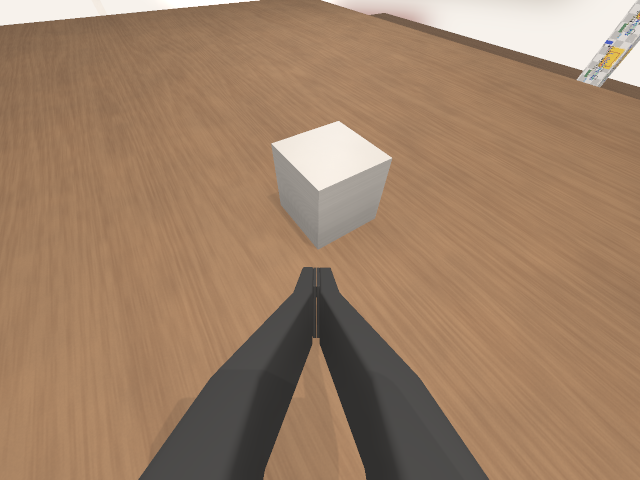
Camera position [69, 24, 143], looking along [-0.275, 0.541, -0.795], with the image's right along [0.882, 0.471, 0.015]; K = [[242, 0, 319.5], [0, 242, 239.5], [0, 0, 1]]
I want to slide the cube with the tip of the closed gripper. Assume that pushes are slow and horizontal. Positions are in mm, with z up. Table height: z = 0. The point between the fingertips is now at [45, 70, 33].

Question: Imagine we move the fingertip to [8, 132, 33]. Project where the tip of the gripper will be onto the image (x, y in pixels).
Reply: [312, 192]

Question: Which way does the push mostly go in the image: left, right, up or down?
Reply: up

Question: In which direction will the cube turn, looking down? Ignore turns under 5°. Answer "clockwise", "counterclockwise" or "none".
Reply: clockwise

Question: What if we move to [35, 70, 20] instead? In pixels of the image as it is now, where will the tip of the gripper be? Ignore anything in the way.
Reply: [301, 292]
